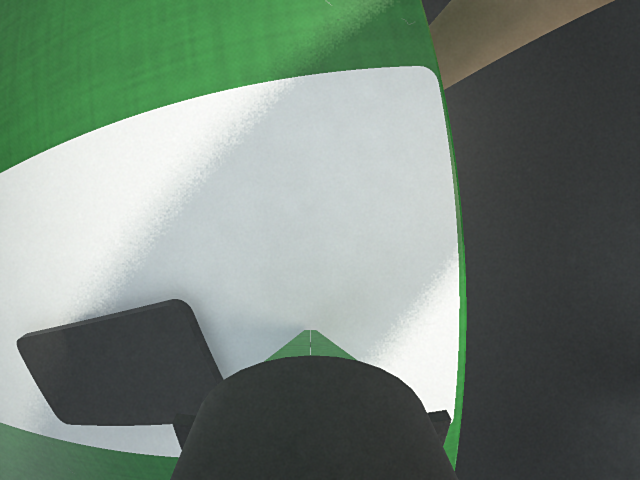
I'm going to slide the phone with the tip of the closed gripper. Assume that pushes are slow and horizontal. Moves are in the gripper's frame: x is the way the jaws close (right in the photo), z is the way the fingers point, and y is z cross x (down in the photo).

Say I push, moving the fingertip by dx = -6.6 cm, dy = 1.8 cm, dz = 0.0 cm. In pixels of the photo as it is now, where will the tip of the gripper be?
[185, 367]

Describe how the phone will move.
It slides along with almost no turn.
